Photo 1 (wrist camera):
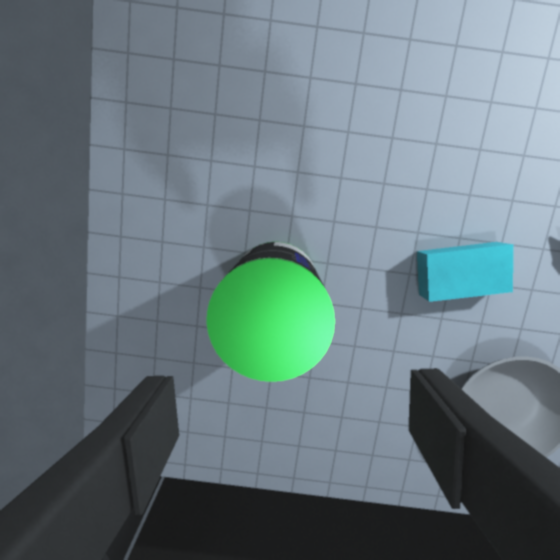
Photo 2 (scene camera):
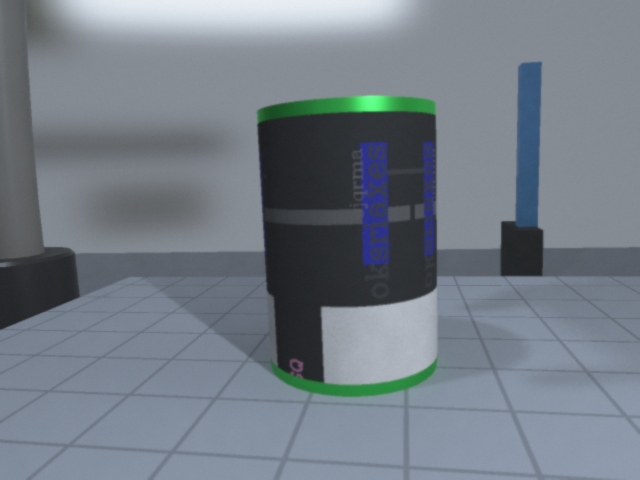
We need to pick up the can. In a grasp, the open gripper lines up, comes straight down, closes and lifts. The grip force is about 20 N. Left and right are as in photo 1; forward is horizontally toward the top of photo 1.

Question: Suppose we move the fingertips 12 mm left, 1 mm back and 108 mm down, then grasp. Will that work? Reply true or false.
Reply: true

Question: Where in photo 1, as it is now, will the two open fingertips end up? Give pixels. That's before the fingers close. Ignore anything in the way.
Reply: (209, 316) and (332, 312)

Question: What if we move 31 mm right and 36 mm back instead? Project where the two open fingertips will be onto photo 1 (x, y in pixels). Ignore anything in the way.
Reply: (267, 496) and (488, 492)

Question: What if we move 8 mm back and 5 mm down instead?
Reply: (182, 417) and (402, 412)

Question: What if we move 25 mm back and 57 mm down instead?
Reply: (212, 390) and (367, 386)
